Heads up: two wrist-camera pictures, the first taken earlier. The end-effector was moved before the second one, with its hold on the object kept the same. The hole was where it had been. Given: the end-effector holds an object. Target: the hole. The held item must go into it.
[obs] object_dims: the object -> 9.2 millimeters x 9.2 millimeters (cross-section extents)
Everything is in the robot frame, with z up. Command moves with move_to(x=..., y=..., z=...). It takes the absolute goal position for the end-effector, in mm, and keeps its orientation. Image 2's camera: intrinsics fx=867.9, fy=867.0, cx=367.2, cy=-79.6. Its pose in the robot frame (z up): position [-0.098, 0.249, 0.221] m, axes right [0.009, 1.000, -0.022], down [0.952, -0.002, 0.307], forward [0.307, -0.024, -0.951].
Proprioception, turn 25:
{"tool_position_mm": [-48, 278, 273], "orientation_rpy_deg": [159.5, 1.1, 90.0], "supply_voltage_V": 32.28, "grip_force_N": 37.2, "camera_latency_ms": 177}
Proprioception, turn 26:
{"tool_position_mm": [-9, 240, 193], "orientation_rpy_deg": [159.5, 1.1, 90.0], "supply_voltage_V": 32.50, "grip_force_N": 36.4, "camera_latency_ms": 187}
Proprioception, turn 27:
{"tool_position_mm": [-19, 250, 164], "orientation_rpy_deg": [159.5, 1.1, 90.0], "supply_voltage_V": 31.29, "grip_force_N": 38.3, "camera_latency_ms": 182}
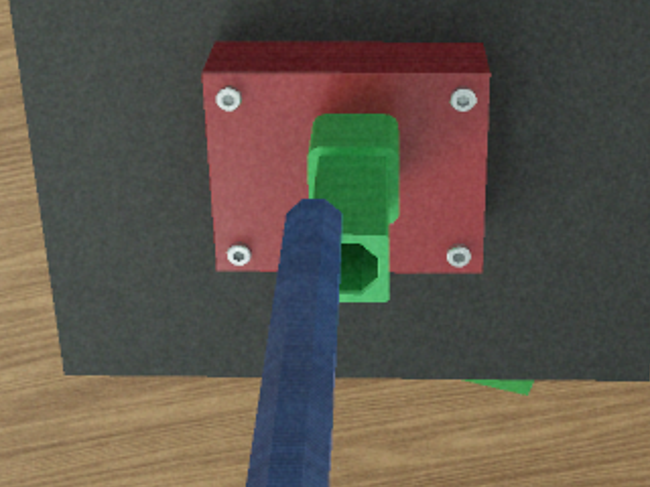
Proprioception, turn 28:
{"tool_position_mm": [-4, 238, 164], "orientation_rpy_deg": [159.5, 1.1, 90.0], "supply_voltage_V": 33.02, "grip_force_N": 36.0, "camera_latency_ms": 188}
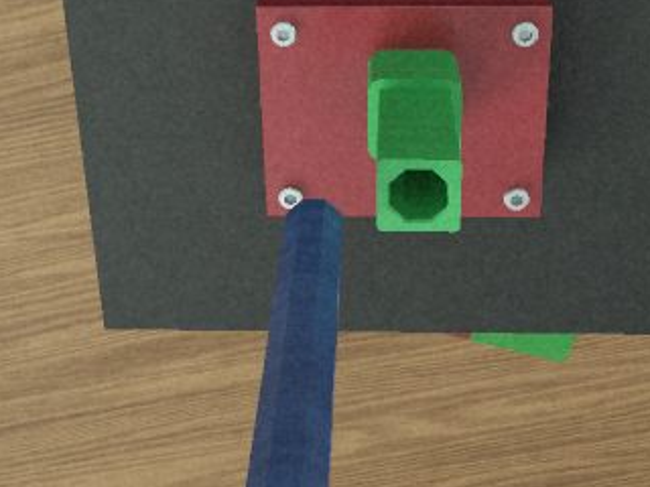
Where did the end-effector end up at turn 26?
[-9, 240, 193]
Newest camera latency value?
188 ms
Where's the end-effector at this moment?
[-4, 238, 164]
